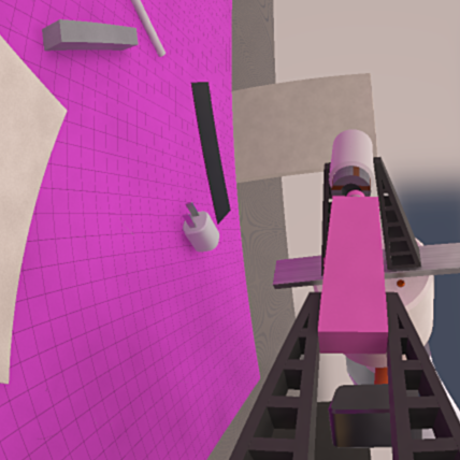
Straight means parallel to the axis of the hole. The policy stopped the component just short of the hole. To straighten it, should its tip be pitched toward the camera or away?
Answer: Its tip should be pitched toward the camera.
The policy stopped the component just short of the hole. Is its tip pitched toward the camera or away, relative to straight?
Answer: Its tip is pitched away from the camera.
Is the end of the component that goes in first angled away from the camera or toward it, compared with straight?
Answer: away
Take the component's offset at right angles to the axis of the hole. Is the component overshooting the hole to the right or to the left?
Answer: right
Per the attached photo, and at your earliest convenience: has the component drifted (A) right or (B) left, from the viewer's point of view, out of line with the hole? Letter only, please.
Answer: A
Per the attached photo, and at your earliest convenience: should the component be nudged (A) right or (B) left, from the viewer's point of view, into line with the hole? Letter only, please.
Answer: B
